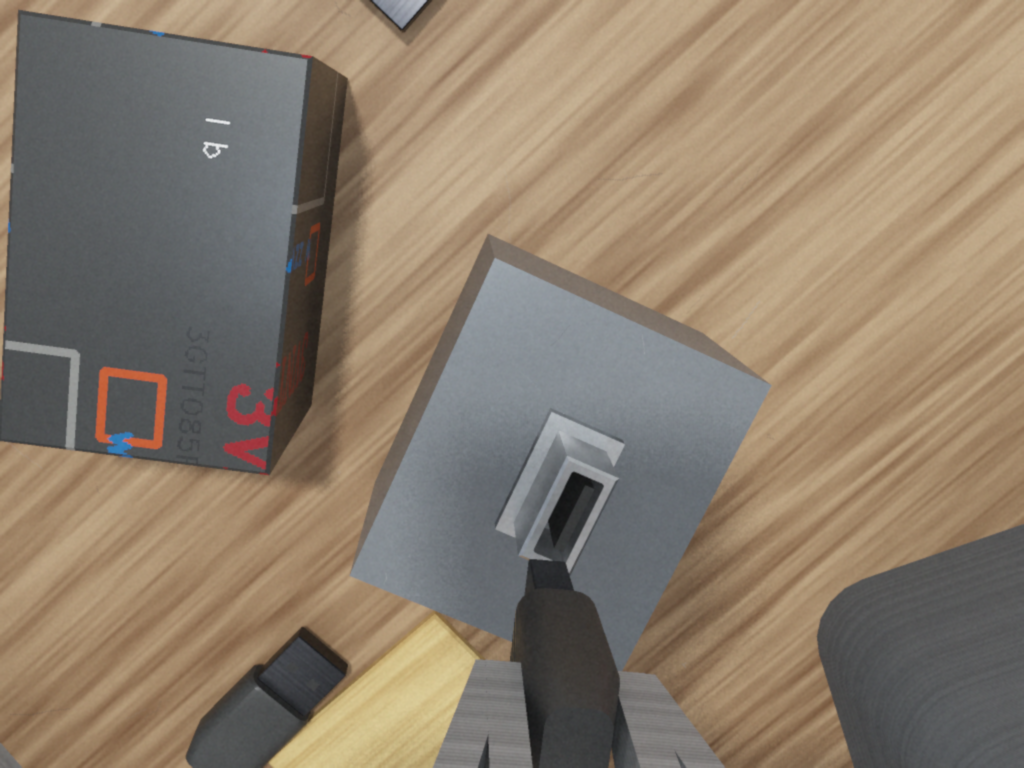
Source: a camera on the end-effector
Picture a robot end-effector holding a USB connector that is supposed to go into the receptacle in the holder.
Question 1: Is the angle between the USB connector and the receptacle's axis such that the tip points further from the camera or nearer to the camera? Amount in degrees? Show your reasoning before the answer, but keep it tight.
If it were straight, the USB connector would be seen about 25° from end-on
It's seen about 24° from end-on
Its back end leans 25 - 24 = 1° nearer to the camera, so its tip points further from the camera
Answer: Further, 1°

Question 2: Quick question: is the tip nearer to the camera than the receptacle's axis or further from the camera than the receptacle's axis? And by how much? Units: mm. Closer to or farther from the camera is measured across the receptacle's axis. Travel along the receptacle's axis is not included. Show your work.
Tip at [541, 607], receptacle at [568, 518]
Gap along the axis ≈ 13.4 mm
Pushed straight in, it lands at [534, 563]
Its miss has a component of 36.4 px further from the camera
Scale that way ≈ 7.16 px/mm
Offset = 36.4 / 7.16 = 5.1 mm
Answer: Further, 5.1 mm

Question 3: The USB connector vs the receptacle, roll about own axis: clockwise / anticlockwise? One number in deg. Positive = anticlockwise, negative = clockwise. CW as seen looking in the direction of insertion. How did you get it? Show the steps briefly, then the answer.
Across its tip, its midline runs from [522, 605] to [560, 608]
Matched to the receptacle, that would run from [524, 599] to [558, 614]
So it's rolled about 18° anticlockwise
Answer: 18

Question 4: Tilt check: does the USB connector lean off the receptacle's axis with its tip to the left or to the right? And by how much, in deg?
Left, 1°

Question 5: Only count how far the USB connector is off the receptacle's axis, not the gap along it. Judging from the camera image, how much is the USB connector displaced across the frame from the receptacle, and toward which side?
5.7 mm toward the left

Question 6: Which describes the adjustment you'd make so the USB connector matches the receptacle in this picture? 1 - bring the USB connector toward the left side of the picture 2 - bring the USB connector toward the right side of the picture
2
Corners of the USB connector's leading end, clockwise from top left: [528, 557], [566, 561], [554, 655], [517, 652]
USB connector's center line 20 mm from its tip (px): [558, 686]
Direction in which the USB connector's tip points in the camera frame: [-0.06, -0.19, 0.98]
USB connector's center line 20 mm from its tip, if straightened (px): [556, 692]
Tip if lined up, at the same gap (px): [579, 557]
